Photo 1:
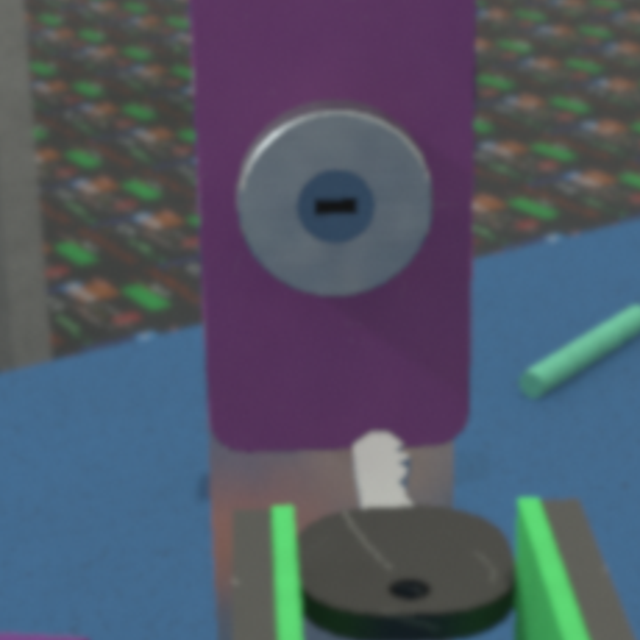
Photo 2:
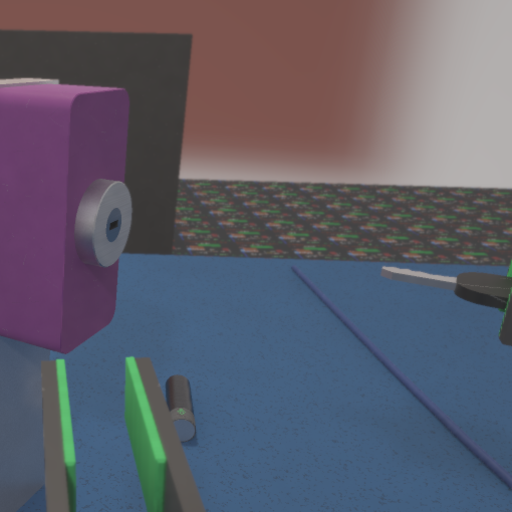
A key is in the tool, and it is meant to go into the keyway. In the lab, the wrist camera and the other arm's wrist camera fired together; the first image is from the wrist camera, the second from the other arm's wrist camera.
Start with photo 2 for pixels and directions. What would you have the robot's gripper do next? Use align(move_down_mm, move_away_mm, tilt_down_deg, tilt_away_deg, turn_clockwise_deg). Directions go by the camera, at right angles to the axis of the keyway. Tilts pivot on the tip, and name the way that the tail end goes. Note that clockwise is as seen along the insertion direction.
align(0.0, 0.0, 0, 0, 0)

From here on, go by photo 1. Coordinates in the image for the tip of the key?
(379, 441)

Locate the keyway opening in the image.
(335, 206)

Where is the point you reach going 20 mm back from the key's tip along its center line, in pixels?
(395, 527)

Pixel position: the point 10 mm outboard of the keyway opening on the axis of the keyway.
(339, 226)

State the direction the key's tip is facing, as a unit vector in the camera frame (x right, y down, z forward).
[-0.01, -0.37, 0.93]

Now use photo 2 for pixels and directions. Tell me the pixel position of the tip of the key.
(381, 271)

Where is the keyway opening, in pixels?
(113, 225)

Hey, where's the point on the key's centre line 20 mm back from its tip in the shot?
(462, 284)

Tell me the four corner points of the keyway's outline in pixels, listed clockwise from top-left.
(109, 223), (118, 219), (117, 226), (109, 230)

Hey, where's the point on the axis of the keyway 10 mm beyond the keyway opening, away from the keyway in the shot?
(140, 229)

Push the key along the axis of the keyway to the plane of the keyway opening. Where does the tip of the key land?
(113, 225)

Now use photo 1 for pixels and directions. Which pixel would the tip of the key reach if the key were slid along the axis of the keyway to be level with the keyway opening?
(335, 206)

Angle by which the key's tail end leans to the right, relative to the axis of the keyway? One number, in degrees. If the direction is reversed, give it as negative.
0
